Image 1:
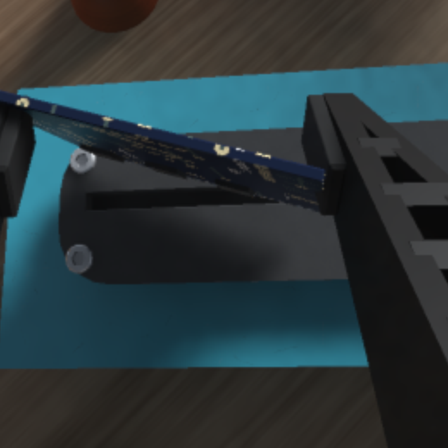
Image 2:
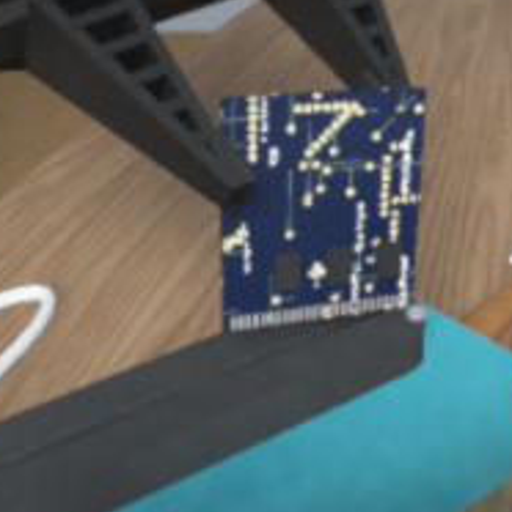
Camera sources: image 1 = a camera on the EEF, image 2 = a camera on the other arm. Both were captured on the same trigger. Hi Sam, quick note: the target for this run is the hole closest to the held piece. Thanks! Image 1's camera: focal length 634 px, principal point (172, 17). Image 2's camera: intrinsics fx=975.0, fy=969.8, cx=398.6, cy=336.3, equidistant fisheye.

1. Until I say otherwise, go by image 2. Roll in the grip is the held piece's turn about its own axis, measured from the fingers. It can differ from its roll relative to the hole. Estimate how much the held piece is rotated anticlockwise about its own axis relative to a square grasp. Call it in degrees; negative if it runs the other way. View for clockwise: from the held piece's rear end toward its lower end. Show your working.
Across its lower end, its midline runs from (225, 331) to (408, 305)
Square in the fingers, that would run from (237, 342) to (394, 295)
So it's rolled about 16° clockwise
Answer: -16
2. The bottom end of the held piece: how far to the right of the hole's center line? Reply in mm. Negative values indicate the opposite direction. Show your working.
Lower end at (320, 317), hole at (314, 335)
Gap along the axis ≈ 7.2 mm
Pushed straight in, it lands at (320, 341)
Its miss has a component of 5.9 px to the right
Scale that way ≈ 3.76 px/mm
Offset = 5.9 / 3.76 = 1.6 mm
Answer: 1.6
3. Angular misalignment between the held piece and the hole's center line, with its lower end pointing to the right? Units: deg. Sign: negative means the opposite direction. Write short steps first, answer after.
Lower end at (320, 317)
50 mm back along its center line: (325, 132)
If it were straight, that would be at (317, 136)
The difference has a component of 9.1 px to the right
At about 4.17 px/mm, that's 9.1 / 4.17 = 2.2 mm
Its rear end leans asin(2.2 / 50) = 3° that way, so its lower end points to the left
Answer: -3
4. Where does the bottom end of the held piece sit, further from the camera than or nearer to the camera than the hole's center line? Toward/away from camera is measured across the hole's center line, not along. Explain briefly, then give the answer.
Lower end at (320, 317), hole at (314, 335)
Gap along the axis ≈ 7.2 mm
Pushed straight in, it lands at (320, 341)
Its miss has a component of 5.5 px nearer to the camera
Scale that way ≈ 1.94 px/mm
Offset = 5.5 / 1.94 = 2.8 mm
Answer: Nearer
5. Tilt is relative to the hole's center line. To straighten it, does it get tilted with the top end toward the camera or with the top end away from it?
Top toward
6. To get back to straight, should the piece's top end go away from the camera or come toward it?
Toward
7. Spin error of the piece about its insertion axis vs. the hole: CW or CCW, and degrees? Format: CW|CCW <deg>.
CW 17
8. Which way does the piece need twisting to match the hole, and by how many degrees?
Counterclockwise, 17°
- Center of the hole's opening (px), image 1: (203, 196)
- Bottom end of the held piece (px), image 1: (201, 177)
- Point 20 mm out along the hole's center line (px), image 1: (194, 184)
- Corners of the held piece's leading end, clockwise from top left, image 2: (224, 329), (407, 304), (409, 306), (226, 332)
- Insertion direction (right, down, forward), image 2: [-0.02, 0.86, 0.52]
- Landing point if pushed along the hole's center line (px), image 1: (204, 182)
